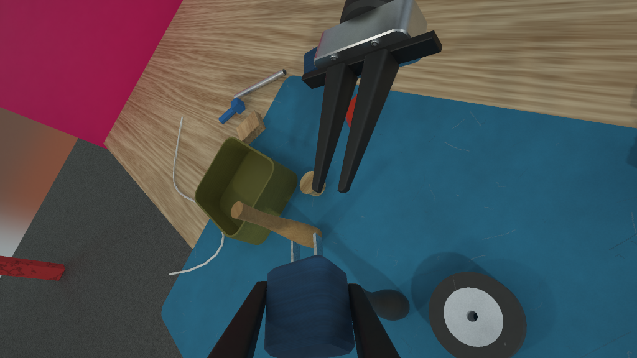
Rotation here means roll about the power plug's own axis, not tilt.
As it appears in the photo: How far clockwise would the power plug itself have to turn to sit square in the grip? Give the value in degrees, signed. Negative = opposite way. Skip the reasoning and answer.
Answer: 31
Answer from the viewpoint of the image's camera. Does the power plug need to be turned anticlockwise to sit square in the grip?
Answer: No
